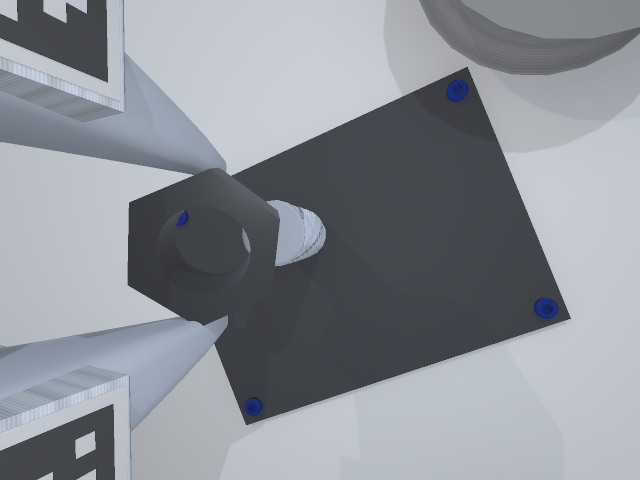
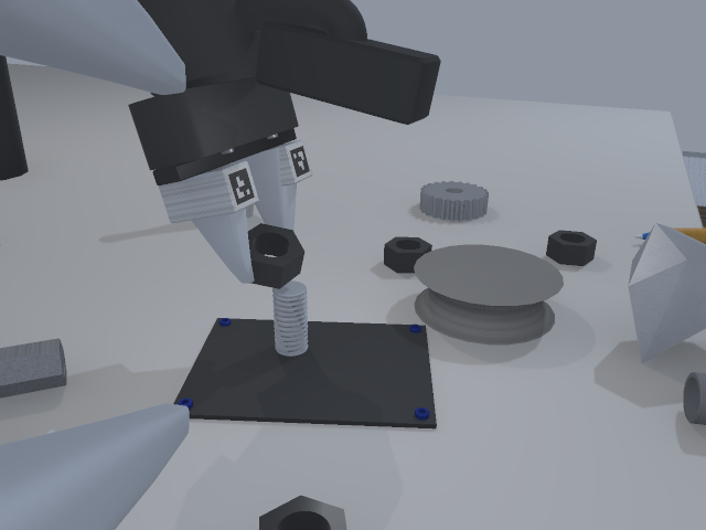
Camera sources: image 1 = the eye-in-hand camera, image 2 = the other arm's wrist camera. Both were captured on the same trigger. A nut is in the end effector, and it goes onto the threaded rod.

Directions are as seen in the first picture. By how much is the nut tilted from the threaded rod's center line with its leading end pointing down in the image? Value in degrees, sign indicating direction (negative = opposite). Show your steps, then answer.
Leading end at (214, 237)
10 mm back along its center line: (207, 247)
If it were straight, that would be at (190, 237)
The difference has a component of 10.1 px down in the image
At about 5.28 px/mm, that's 10.1 / 5.28 = 1.9 mm
Its tail end leans asin(1.9 / 10) = 11° that way, so its leading end points up in the image
Answer: -11
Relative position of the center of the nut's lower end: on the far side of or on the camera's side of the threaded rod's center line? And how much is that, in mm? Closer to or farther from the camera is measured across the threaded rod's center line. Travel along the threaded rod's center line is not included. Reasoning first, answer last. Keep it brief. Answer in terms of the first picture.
The first picture: leading end at (214, 237), threaded rod at (272, 233)
The second picture: leading end at (268, 266), threaded rod at (289, 287)
Let g be the gap along the axis, d the offset away from the first picture's camera, and s the offset downward in the first picture
s ≈ 1.0 mm
In the first picture it looks 12.4 mm out along the axis: 0.29 g + 0.96 d - 0.02 s = 12.4
In the second picture it looks 9.8 mm out along the axis: 0.9 g + 0.23 d - 0.37 s = 9.8
Solving: g = 8.7 mm, d = 10.3 mm
Answer: 10.3 mm to the far side
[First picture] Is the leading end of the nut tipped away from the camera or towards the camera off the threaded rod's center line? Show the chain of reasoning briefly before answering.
Leading end at (214, 237)
10 mm back along its center line: (207, 247)
If it were straight, that would be at (190, 237)
The difference has a component of 15.1 px towards the camera
At about 4.93 px/mm, that's 15.1 / 4.93 = 3.1 mm
Its tail end leans asin(3.1 / 10) = 18° that way, so its leading end points away from the camera
Answer: away
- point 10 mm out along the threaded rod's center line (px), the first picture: (258, 232)
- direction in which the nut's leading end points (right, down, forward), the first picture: [-0.15, -0.24, 0.96]
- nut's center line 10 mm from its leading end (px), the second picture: (270, 250)
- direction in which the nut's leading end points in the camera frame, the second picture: [-0.20, 0.73, 0.66]
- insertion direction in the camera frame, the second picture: [-0.01, 0.91, 0.41]
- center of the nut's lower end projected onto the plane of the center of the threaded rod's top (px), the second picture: (269, 284)
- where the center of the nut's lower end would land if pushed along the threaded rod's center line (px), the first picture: (230, 237)
